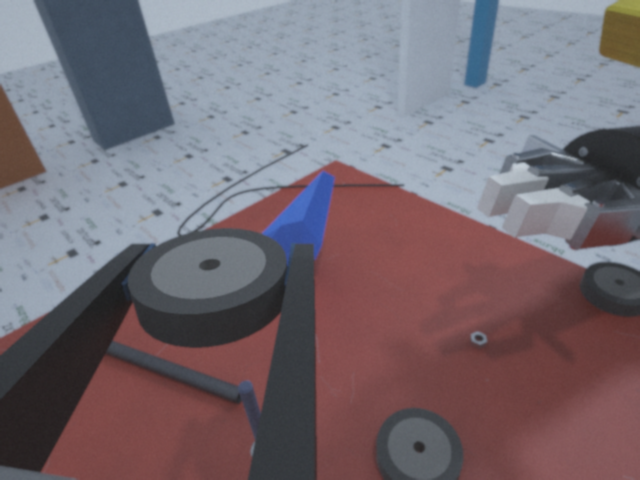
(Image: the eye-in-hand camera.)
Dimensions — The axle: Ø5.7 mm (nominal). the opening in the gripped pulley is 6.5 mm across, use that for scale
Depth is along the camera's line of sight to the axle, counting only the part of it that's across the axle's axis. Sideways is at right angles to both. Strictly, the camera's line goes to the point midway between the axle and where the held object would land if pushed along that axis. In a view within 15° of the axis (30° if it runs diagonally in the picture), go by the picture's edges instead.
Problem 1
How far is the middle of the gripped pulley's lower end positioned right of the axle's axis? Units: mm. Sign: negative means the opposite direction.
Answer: -0.6
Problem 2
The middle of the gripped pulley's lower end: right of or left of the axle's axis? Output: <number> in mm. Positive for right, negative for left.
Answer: -0.6
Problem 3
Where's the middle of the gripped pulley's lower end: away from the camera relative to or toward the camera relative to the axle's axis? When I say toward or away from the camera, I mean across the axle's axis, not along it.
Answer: Toward
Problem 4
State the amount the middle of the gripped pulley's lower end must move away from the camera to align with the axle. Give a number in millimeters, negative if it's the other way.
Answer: 1.1
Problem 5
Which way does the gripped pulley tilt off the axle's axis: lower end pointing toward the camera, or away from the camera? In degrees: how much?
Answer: Toward, 7 degrees
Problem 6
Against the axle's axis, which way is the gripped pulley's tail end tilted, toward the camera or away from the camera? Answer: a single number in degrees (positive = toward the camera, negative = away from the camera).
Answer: -7
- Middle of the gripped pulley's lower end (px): (215, 297)
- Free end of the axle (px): (244, 385)
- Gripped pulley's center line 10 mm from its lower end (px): (210, 270)
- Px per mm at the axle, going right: 2.7
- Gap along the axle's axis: 50.1 mm
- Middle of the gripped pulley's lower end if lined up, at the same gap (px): (216, 294)
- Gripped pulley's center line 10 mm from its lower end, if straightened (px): (208, 274)
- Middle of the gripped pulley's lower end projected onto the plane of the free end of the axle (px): (244, 388)
